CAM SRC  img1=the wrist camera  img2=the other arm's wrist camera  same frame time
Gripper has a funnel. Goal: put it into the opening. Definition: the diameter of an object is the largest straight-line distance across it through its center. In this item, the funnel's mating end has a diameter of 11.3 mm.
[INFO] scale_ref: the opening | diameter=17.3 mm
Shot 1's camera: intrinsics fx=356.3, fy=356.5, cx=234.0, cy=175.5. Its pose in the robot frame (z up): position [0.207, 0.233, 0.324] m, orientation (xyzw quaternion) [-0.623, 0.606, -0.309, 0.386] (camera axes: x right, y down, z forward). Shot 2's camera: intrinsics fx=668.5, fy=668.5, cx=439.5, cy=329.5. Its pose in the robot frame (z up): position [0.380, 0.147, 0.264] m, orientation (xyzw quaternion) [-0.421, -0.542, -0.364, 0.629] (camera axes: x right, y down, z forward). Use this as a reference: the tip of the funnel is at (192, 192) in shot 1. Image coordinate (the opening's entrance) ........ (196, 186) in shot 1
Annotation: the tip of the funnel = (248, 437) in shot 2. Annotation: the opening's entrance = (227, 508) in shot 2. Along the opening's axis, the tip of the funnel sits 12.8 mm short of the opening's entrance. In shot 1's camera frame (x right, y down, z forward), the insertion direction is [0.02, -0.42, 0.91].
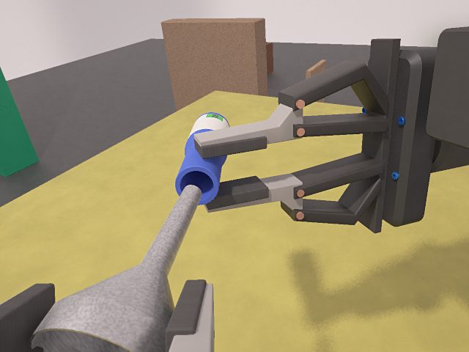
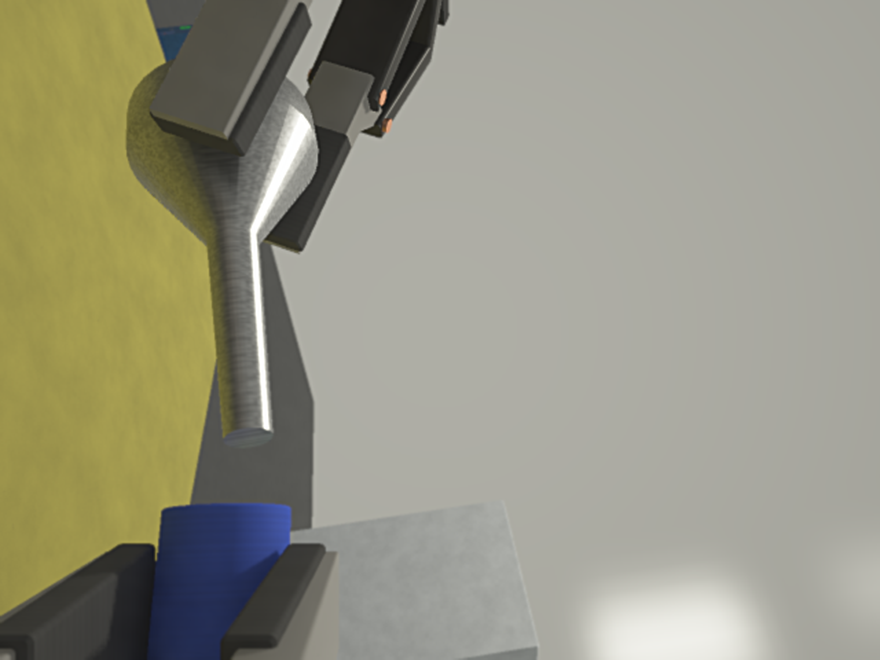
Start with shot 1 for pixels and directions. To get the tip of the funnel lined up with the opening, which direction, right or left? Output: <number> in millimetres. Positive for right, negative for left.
1.0

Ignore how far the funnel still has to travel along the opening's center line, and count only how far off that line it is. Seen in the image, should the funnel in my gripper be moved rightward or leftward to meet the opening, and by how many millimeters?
Rightward, 1.0 mm

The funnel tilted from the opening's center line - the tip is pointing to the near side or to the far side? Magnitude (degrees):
Near side, 14°

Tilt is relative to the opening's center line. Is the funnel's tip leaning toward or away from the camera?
It's leaning toward the camera.

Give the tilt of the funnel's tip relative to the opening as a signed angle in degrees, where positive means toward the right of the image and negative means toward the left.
+8°

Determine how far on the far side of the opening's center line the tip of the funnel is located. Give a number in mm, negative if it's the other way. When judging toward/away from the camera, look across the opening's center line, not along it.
-2.8

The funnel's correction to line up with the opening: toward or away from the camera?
Away

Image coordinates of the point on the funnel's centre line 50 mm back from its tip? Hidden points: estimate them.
(150, 276)

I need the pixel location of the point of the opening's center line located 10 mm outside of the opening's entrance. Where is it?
(194, 195)

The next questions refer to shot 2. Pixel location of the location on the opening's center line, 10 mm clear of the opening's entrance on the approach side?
(231, 453)

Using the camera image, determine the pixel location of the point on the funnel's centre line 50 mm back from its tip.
(232, 235)

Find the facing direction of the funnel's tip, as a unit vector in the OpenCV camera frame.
[0.22, 0.83, -0.51]

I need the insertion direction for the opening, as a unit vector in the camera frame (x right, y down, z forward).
[0.04, 0.95, -0.32]

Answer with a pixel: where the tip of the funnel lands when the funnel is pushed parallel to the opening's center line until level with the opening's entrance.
(244, 507)

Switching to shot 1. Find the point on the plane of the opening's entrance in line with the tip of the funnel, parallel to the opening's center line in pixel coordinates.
(196, 180)

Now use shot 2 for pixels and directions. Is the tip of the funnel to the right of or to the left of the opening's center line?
Right

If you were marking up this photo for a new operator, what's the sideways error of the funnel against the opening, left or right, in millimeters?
Right, 2.9 mm

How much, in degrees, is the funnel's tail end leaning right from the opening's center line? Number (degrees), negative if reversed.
-7

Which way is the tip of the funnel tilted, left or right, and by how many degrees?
Right, 7 degrees

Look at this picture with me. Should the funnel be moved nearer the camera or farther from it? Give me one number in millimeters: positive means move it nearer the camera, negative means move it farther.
-0.9 mm
